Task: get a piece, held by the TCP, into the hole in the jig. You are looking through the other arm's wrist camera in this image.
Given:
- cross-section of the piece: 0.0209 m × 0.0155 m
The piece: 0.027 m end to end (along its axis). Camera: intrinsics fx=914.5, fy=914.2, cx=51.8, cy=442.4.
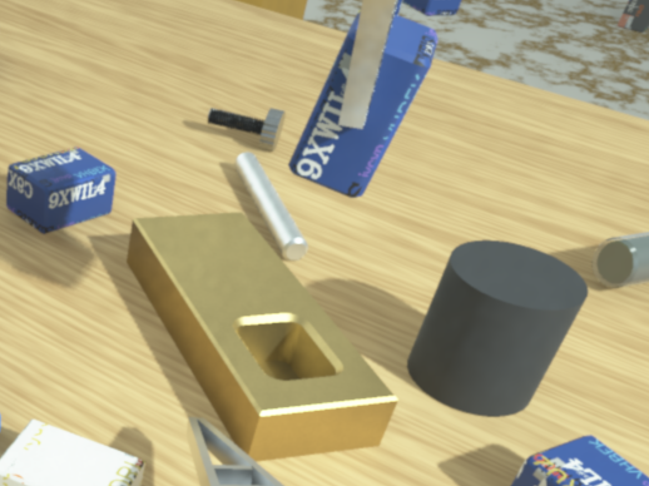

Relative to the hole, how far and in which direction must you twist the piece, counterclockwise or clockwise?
Twist it 36.2° counterclockwise.
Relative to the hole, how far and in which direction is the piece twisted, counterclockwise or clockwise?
It's twisted 36.2° clockwise.
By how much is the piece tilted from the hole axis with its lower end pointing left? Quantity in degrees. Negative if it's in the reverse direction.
9.5
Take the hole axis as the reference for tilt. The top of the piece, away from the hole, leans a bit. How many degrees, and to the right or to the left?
9.5° to the right
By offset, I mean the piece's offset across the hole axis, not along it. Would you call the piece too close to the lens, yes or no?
Yes
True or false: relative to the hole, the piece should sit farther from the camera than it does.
True
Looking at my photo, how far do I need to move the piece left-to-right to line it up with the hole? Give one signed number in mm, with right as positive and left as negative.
+2 mm
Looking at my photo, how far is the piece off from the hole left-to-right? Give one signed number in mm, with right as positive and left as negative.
-2 mm
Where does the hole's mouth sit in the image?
[286, 345]
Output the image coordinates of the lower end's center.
[330, 167]
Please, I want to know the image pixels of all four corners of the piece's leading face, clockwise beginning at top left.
[306, 137], [368, 161], [355, 199], [289, 172]
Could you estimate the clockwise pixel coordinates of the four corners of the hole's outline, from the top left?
[233, 321], [298, 315], [342, 371], [273, 378]
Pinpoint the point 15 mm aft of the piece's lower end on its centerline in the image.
[364, 96]
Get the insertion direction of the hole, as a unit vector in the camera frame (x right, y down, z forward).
[-0.07, 0.75, 0.66]
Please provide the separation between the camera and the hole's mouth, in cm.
22.4 cm
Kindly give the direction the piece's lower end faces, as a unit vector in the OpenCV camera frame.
[-0.22, 0.68, 0.70]
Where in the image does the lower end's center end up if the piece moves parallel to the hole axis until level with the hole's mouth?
[276, 351]
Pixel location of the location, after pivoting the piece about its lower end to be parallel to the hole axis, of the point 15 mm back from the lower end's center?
[351, 92]
